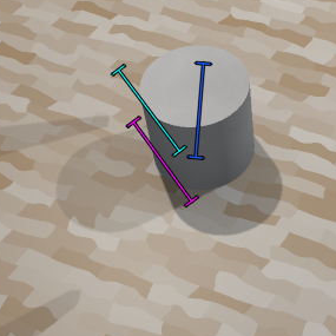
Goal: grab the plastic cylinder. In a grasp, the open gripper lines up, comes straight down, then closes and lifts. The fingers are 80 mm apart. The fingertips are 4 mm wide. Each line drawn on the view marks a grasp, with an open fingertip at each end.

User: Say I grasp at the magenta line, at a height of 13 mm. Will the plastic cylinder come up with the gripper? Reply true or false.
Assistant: false
